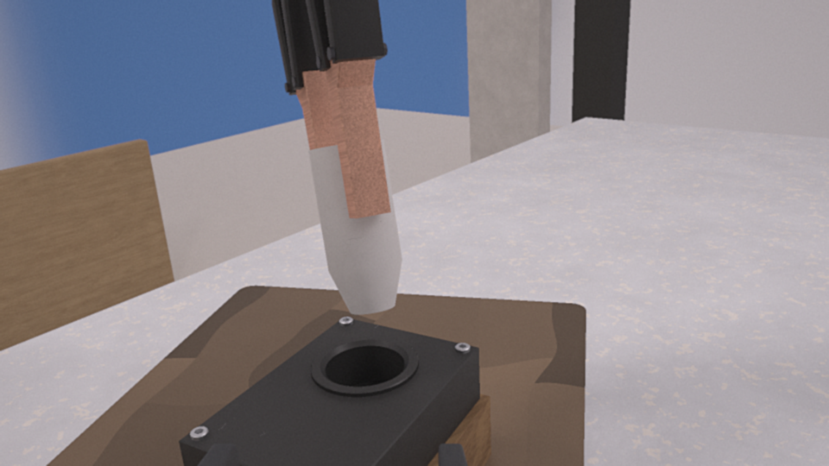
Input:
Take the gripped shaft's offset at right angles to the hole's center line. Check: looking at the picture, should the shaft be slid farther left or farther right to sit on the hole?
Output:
Farther left
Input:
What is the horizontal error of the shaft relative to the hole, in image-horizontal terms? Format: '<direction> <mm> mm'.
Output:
right 5.4 mm
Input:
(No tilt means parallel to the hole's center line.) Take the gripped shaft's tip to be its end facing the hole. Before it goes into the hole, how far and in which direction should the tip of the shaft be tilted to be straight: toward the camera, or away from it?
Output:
15° away from the camera
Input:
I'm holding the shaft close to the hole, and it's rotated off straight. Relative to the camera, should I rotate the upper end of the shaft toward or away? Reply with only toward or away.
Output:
toward
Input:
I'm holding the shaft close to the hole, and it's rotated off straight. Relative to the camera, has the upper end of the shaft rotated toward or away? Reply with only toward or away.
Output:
away
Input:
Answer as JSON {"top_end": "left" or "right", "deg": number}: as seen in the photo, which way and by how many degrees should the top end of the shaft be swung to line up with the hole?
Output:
{"top_end": "right", "deg": 4}
